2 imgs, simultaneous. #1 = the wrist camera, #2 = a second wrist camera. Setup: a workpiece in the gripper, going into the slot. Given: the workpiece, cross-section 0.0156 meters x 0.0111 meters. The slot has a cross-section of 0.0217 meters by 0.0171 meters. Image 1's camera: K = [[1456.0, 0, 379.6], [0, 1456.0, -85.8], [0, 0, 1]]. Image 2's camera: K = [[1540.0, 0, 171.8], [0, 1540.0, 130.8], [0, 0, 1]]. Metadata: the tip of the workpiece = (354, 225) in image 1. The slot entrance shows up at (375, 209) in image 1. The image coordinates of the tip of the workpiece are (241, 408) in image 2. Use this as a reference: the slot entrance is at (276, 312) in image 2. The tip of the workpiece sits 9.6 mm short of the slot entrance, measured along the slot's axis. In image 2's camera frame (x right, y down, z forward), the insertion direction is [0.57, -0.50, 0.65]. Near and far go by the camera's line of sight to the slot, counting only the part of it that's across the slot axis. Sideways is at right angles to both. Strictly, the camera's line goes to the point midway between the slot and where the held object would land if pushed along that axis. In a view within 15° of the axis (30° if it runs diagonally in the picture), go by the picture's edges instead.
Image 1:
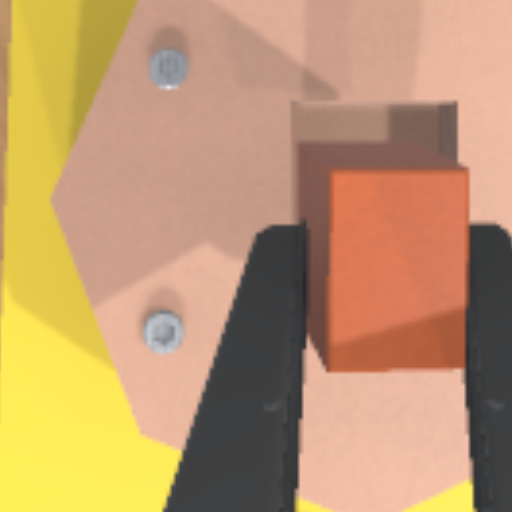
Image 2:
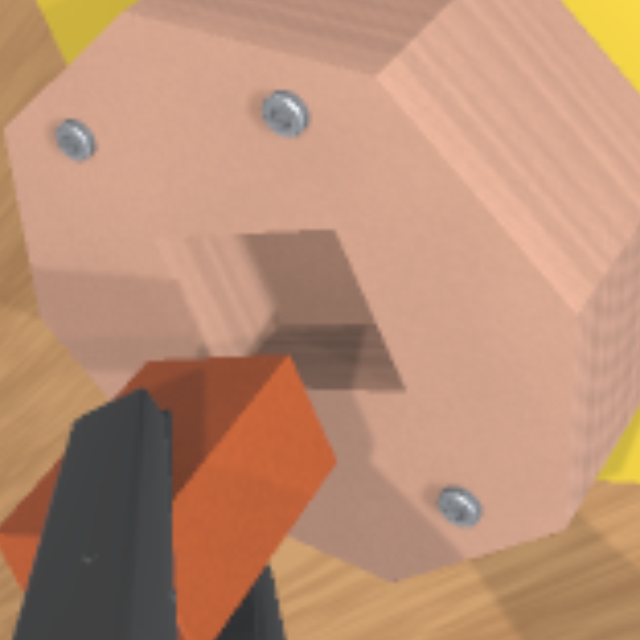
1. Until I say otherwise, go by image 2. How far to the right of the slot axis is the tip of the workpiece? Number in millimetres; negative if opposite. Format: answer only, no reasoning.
3.3

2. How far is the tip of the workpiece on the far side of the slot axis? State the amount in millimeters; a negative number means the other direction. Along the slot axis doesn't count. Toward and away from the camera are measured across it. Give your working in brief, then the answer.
Tip at (241, 408), slot at (276, 312)
Gap along the axis ≈ 9.6 mm
Pushed straight in, it lands at (298, 343)
Its miss has a component of 7.6 px to the far side
Scale that way ≈ 6.82 px/mm
Offset = 7.6 / 6.82 = 1.1 mm
=> 1.1
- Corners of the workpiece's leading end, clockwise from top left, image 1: (297, 142), (413, 141), (411, 308), (294, 310)
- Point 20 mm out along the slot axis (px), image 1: (407, 220)
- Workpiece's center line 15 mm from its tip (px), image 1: (380, 251)
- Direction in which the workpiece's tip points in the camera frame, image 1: [-0.17, 0.06, 0.98]
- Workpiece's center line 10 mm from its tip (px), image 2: (183, 481)
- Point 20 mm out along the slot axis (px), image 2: (149, 452)
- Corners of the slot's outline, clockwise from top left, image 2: (153, 239), (334, 228), (406, 392), (225, 385)
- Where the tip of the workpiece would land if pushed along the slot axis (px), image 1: (341, 219)
